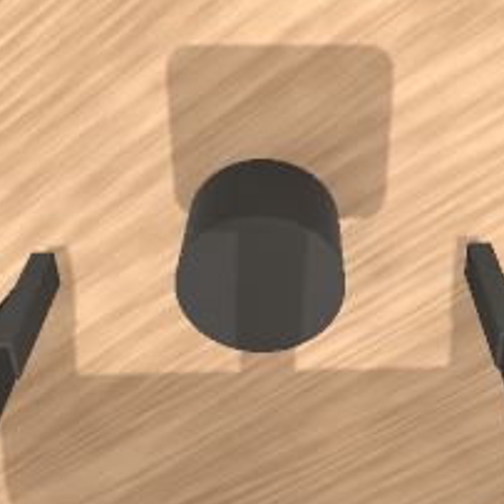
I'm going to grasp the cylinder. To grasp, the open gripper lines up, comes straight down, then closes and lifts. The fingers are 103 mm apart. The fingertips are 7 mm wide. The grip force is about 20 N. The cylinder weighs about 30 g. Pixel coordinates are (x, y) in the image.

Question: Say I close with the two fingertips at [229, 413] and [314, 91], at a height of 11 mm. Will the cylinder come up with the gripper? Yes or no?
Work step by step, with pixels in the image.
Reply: Way in: clear.
The fingers overlap it by 16 mm from their tips.
Width at the pads: 39 mm
Once gripped, the pads press on it head-on.
Weight: about 30 g
Center of mass: [262, 254], 2 mm horizontally from the middle of where it's gripped
The pads can hold that.
Answer: Yes
